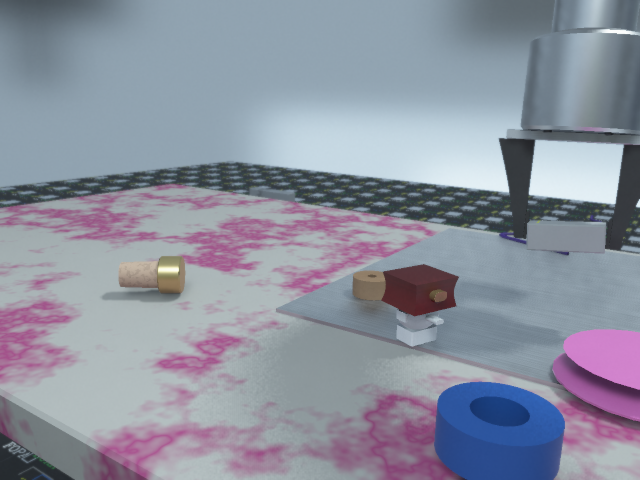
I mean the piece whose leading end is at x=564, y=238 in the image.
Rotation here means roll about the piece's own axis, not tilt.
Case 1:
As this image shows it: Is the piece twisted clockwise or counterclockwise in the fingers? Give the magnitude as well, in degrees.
Counterclockwise, 5°
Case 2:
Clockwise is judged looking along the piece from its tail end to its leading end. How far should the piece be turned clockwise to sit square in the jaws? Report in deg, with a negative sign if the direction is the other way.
-5
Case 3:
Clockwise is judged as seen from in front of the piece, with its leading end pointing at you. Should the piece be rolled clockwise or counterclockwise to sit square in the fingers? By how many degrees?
Clockwise, 5°
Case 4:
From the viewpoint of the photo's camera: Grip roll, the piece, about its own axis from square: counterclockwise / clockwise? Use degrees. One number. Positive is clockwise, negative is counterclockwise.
-5
